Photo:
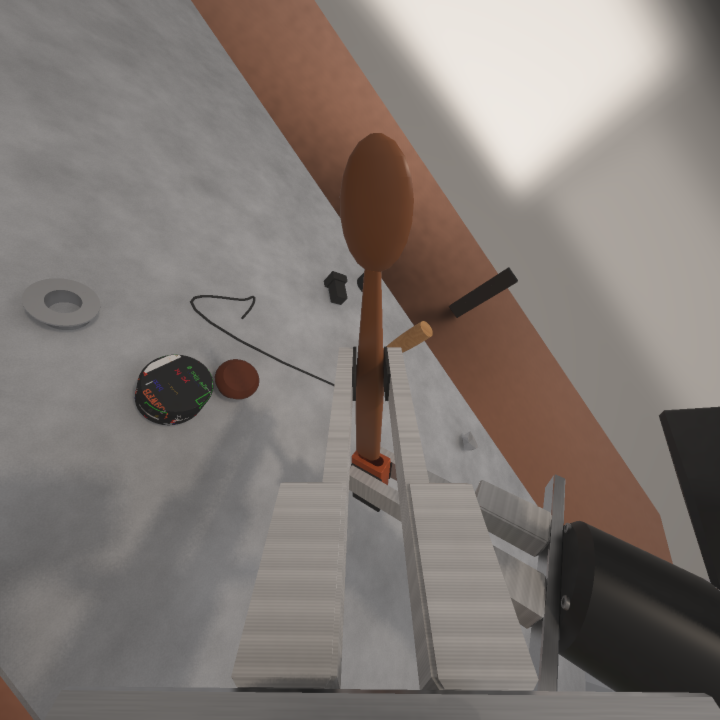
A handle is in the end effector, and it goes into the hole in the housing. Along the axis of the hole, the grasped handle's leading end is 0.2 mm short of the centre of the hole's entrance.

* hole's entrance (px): (370, 457)
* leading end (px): (367, 456)
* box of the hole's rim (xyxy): [358, 449, 383, 466]
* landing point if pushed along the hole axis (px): (367, 456)
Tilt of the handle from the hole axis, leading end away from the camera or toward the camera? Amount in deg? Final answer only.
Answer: 0°
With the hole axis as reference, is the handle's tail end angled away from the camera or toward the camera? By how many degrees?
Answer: 0°
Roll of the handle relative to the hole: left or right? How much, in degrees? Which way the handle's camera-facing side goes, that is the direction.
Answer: right, 3°
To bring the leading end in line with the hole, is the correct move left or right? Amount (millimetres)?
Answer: right, 2.0 mm
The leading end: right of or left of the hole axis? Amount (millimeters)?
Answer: left, 2.0 mm
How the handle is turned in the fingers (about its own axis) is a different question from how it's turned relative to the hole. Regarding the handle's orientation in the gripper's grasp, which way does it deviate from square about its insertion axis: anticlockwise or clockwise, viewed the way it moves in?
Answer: Clockwise
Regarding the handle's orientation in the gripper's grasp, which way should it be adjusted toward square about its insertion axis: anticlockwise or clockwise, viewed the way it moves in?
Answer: Anticlockwise
